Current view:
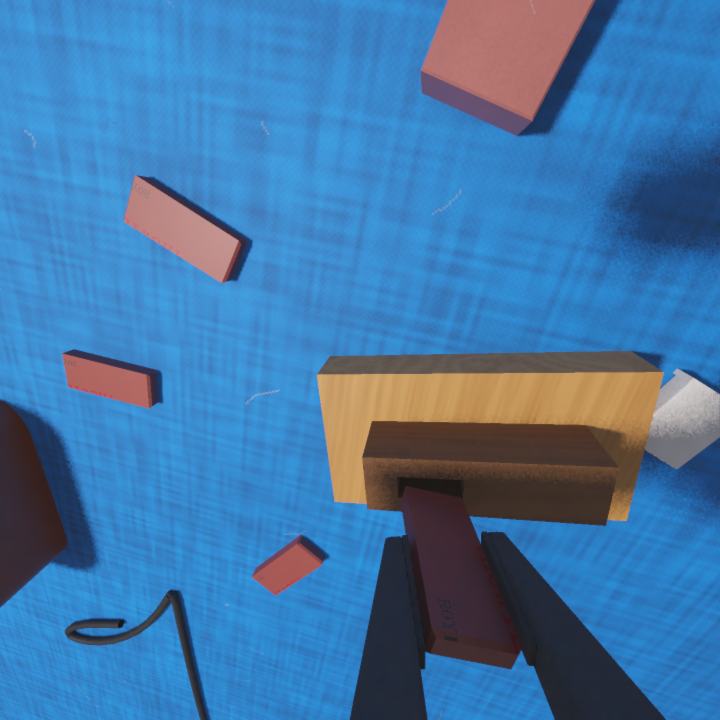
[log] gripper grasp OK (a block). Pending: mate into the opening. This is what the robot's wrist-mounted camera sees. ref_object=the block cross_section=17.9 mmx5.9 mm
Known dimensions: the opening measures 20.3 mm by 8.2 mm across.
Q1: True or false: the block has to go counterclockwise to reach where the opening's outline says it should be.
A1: True.
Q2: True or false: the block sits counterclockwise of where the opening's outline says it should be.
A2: False.
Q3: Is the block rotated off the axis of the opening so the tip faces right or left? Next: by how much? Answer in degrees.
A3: left, 9.6°
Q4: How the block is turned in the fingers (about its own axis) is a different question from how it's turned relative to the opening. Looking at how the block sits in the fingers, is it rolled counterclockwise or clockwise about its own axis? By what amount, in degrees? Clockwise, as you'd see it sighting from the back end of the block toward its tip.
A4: clockwise, 17.6°
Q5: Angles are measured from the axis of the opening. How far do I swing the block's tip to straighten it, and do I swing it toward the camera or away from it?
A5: 5.2°, toward the camera
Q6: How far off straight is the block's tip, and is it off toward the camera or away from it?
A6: 5.2°, away from the camera
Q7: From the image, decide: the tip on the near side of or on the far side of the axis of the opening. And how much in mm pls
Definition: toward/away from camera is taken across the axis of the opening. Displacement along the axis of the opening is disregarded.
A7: far side, 2.1 mm
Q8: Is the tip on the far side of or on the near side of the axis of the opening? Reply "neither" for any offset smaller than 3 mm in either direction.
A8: neither
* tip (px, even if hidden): (430, 497)
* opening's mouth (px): (430, 489)
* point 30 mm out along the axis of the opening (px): (431, 580)
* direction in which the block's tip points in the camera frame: [0.01, -0.27, 0.96]
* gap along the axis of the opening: 1.5 mm
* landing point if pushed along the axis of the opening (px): (430, 494)
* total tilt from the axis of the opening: 10.9°
